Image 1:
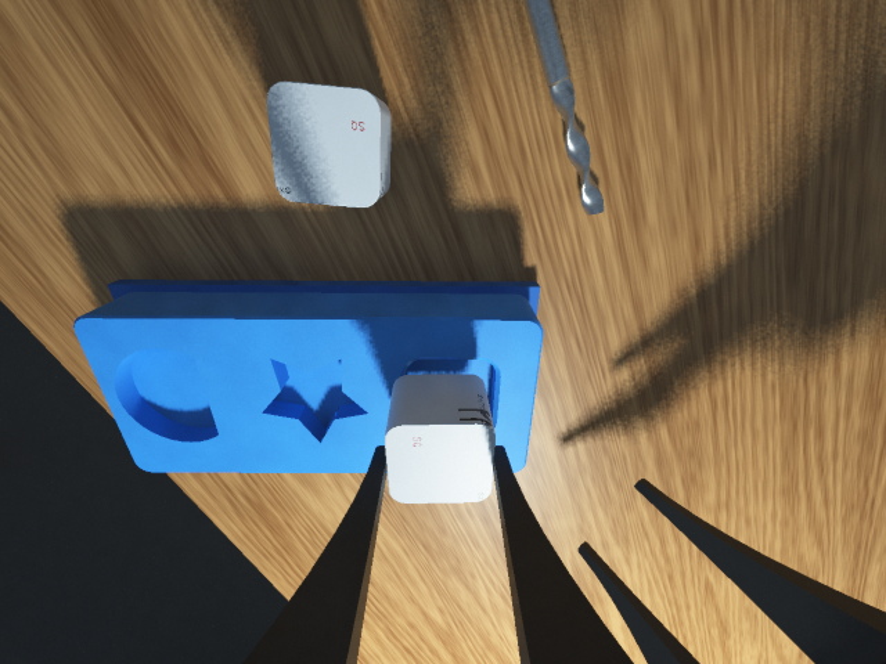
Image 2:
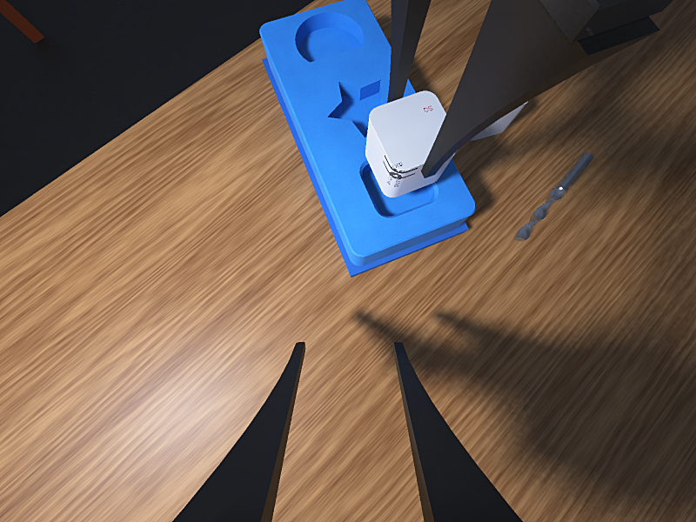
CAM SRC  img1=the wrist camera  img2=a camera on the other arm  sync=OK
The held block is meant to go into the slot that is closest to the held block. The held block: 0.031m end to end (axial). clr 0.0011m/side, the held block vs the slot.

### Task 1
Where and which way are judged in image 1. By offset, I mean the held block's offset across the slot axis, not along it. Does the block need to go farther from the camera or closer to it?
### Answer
Farther from the camera, by 2 mm.
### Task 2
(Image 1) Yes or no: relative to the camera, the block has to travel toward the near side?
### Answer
No
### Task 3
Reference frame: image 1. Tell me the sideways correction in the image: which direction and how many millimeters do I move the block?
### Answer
Right, 5 mm
